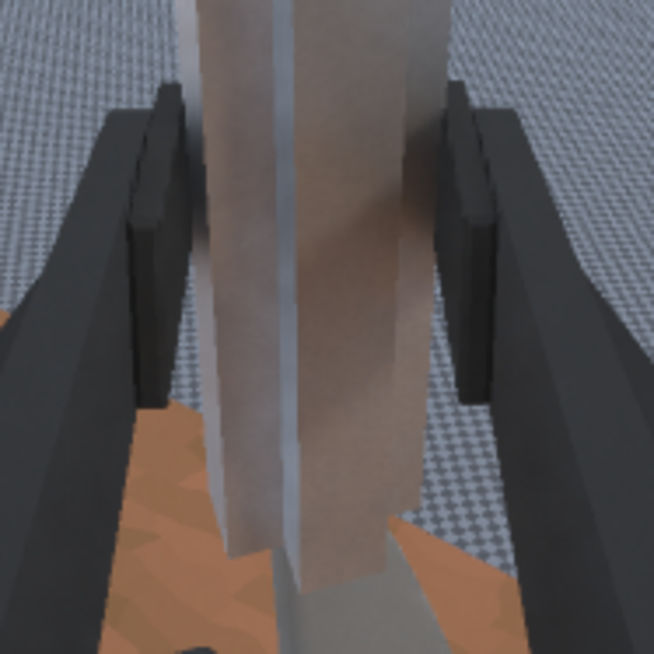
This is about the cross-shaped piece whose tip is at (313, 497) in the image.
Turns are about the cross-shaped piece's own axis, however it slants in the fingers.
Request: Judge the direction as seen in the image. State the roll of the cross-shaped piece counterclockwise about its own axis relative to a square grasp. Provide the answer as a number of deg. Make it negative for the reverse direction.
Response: 16.2
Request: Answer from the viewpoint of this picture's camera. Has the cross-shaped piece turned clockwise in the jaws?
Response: No
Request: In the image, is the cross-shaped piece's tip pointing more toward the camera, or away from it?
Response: Away
